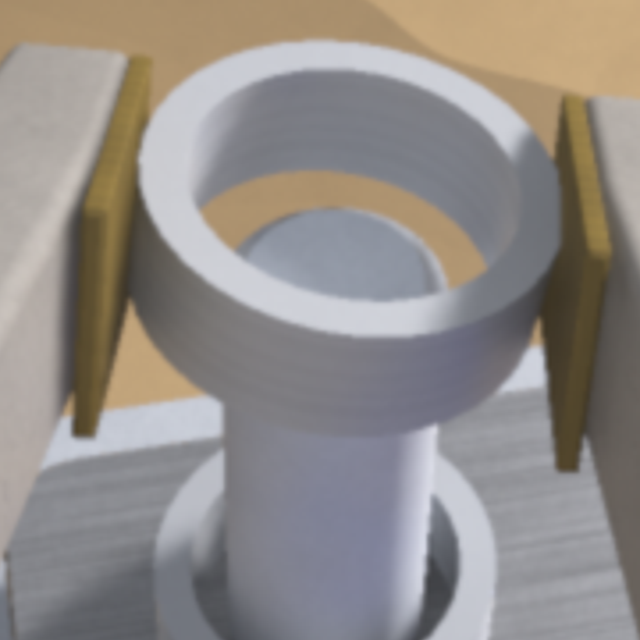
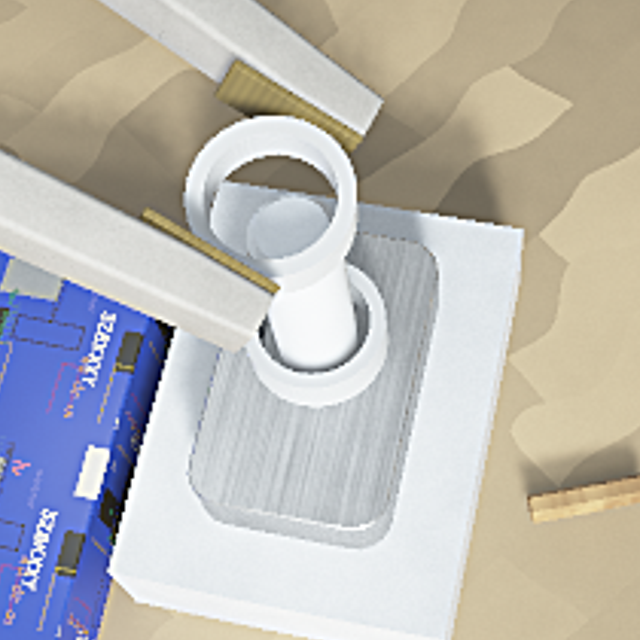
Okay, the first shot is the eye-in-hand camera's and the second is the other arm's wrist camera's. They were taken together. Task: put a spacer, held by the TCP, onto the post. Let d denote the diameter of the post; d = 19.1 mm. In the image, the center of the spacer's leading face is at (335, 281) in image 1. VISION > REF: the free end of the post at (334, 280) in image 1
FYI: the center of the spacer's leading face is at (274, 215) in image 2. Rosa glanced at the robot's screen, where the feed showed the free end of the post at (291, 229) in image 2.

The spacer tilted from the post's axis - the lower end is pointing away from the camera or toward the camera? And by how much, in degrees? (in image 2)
Away, 10 degrees
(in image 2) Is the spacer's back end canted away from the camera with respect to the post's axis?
No
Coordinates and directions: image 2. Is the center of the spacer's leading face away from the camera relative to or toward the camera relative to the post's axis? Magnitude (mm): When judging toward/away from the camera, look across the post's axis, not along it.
Away, 1.9 mm
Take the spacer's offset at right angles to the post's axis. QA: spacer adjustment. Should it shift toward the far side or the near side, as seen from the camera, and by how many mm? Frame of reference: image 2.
Near side, 1.9 mm
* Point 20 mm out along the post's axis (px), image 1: (338, 117)
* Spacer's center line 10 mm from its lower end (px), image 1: (353, 192)
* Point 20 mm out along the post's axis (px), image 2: (280, 179)
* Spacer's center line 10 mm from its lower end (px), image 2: (271, 197)
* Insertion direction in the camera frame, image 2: [-0.02, 0.43, 0.90]
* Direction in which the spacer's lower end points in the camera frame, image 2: [-0.07, 0.28, 0.96]
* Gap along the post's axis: 3.9 mm
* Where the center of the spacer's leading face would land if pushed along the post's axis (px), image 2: (277, 224)
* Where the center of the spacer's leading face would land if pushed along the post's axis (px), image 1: (334, 311)
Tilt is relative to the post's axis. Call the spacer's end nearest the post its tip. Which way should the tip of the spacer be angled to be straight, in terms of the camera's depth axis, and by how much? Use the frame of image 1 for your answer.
Away from the camera, 6°
